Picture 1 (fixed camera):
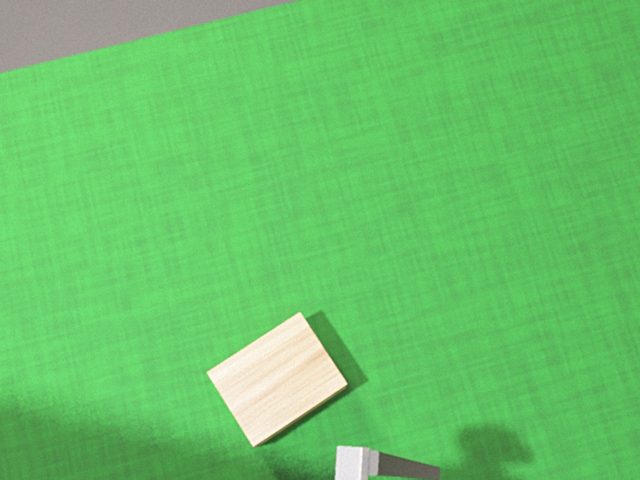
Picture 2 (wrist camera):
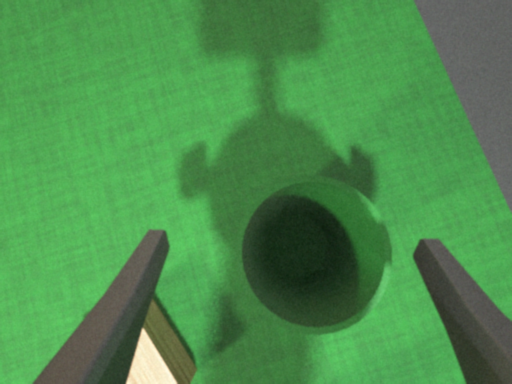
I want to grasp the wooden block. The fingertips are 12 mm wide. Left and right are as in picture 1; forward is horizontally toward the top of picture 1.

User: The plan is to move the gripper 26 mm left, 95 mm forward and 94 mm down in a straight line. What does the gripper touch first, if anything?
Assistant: The cup
